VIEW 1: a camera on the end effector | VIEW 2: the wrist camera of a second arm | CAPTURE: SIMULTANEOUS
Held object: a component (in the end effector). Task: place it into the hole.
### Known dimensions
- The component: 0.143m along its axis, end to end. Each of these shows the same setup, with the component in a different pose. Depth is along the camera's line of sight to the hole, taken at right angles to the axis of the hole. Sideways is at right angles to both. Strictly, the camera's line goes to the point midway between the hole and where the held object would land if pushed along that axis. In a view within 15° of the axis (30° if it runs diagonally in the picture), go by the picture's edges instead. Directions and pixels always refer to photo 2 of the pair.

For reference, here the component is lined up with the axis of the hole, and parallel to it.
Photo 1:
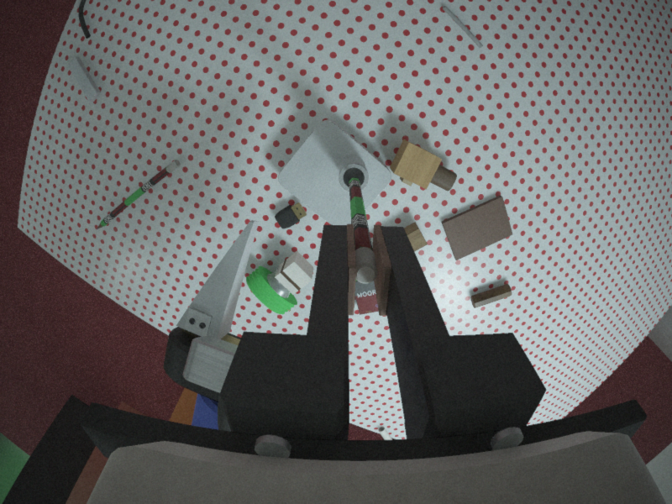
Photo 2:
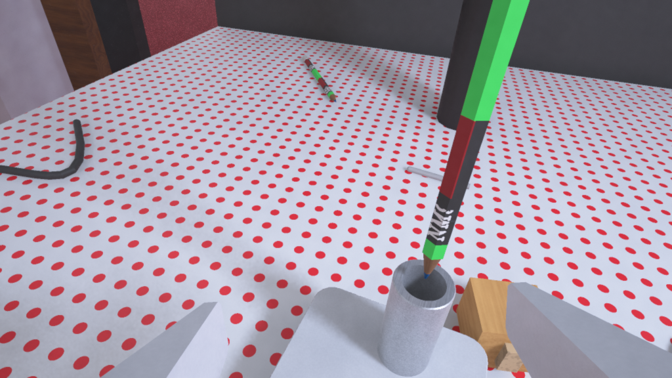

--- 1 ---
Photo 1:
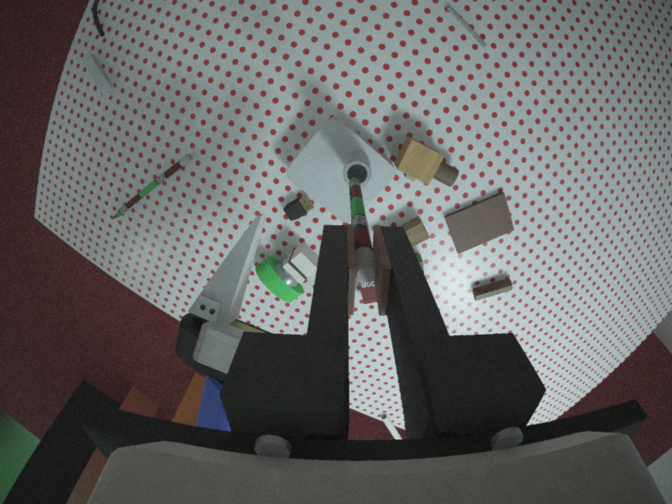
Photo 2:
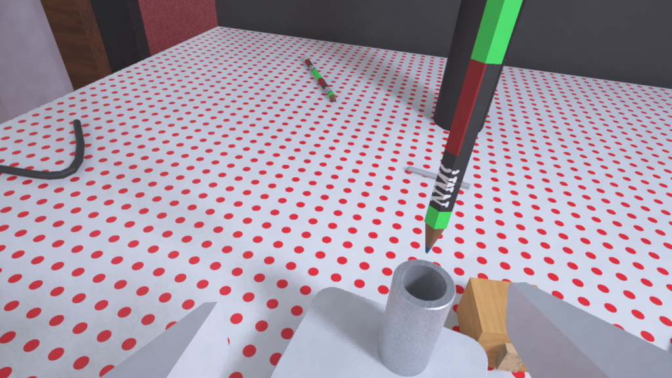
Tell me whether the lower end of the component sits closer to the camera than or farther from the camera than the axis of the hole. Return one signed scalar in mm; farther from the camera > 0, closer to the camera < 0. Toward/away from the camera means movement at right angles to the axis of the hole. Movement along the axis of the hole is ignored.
-1.3

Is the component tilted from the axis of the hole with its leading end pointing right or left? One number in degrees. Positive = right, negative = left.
-1

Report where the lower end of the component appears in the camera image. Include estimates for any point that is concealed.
(426, 252)

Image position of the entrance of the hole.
(424, 282)
